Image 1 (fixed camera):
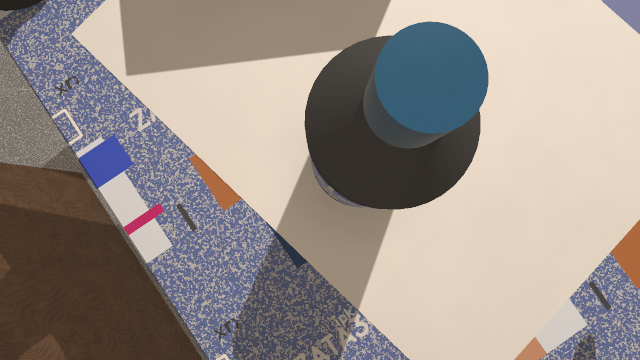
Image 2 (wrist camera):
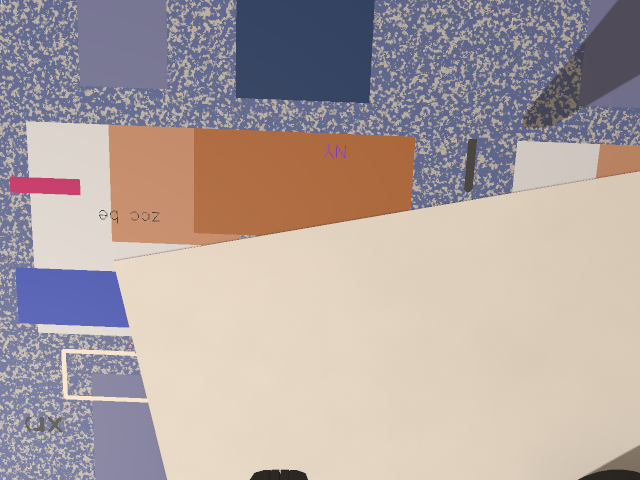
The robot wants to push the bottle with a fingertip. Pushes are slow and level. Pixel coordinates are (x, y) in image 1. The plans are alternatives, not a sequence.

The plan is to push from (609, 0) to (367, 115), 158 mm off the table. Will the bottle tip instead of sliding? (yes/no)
yes

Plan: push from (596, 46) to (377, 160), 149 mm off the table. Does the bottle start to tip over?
Yes
